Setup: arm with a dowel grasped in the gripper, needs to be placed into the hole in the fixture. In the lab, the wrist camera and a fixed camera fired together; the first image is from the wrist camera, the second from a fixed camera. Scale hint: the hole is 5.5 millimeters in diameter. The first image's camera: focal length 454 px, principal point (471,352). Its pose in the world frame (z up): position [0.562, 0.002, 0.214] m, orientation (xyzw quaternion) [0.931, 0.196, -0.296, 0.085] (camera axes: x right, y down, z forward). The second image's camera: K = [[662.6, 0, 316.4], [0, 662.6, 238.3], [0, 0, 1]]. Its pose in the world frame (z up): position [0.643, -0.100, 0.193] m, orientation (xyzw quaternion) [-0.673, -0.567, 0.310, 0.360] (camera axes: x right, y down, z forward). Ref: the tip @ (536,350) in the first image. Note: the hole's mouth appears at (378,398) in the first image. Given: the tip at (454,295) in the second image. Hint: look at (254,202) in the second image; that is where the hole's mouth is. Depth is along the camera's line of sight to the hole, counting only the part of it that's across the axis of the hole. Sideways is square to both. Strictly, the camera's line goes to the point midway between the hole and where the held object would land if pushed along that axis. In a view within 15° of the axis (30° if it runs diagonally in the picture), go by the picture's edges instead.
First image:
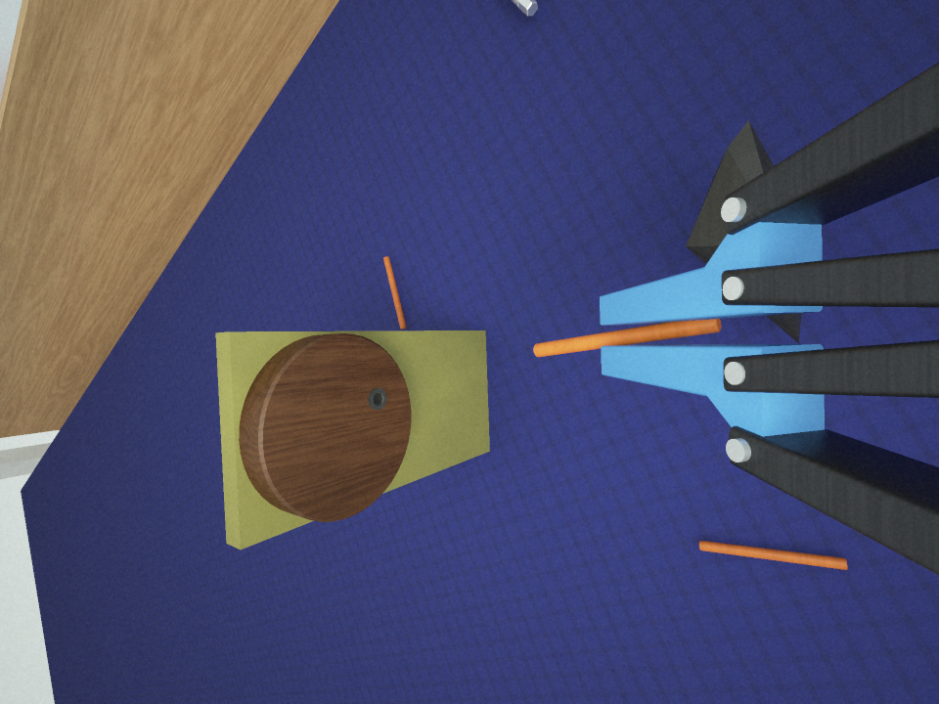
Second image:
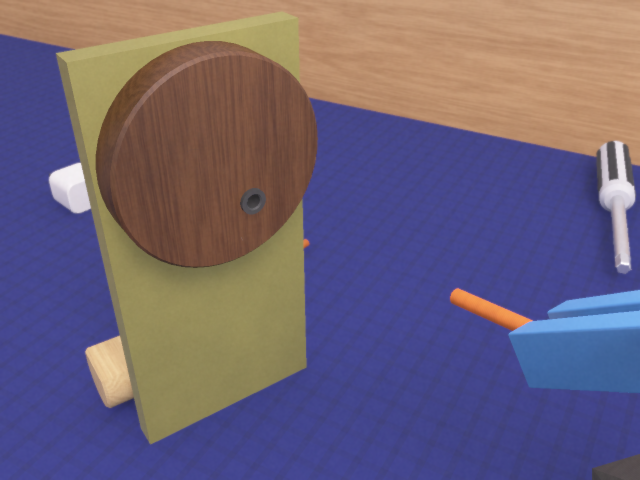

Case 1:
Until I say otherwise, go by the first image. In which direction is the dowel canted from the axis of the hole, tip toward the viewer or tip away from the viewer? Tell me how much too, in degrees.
Away, 8.3 degrees
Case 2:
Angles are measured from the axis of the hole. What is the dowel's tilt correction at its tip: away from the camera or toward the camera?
The tip needs 8.3° toward the camera.
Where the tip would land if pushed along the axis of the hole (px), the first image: (377,353)
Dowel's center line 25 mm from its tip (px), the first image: (600,340)
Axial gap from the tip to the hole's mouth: 82 mm
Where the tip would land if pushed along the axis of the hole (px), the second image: (301,187)
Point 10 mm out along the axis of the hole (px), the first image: (394,400)
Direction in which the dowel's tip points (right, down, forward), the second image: [-0.65, -0.29, 0.70]
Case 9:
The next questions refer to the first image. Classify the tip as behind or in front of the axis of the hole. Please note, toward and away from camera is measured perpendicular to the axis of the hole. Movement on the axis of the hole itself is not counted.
In front
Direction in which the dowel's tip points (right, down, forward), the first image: [-0.72, 0.12, 0.69]
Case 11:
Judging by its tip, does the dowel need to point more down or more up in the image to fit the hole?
up
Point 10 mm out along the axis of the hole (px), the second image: (268,213)
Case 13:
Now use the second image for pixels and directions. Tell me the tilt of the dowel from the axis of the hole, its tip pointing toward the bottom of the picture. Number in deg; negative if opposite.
9.9
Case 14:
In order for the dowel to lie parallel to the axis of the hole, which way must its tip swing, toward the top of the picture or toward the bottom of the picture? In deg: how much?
Up, 9.9 degrees
